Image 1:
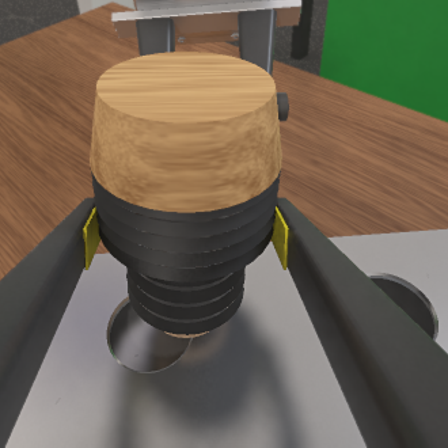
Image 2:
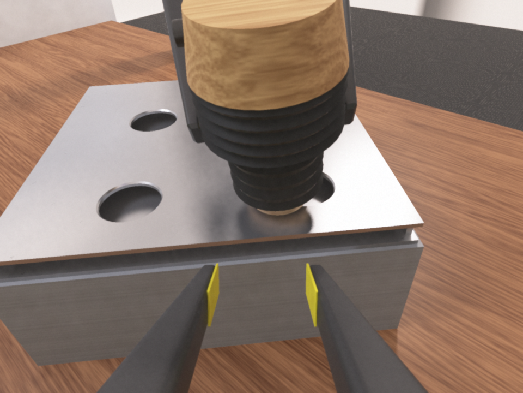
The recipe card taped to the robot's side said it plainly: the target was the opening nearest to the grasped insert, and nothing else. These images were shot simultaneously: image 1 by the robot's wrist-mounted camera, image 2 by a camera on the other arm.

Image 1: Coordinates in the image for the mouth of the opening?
(150,327)
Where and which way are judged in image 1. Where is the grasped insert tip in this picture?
(185,303)
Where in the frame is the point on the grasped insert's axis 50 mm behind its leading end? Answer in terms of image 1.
(185,196)
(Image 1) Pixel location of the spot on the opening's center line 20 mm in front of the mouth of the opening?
(143,295)
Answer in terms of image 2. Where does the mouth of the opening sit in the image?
(303,185)
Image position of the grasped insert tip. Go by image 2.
(279,192)
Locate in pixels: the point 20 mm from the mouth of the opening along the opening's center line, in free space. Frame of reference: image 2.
(304,152)
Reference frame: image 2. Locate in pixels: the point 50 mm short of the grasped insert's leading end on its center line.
(270,104)
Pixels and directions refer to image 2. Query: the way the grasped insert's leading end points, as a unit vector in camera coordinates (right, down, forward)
[0.10, 0.68, 0.73]
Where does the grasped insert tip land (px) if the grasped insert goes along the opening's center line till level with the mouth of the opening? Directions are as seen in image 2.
(279,196)
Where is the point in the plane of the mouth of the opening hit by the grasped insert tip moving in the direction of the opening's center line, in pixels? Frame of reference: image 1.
(186,306)
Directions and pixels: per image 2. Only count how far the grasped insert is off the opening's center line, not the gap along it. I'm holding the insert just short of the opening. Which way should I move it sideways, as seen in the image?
Right.
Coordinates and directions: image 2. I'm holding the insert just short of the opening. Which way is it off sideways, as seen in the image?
Left.
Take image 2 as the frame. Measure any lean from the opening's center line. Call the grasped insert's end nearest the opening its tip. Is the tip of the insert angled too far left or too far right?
Too far right
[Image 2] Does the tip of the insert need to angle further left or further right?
Further left
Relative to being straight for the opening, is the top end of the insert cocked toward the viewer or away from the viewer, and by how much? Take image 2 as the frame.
Toward the viewer, 9°
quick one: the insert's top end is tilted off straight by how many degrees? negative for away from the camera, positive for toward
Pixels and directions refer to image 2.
+9°
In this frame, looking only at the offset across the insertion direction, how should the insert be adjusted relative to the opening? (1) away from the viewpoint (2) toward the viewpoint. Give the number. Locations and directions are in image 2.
1
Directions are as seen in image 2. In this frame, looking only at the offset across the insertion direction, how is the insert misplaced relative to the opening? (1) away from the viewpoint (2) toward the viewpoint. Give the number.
2
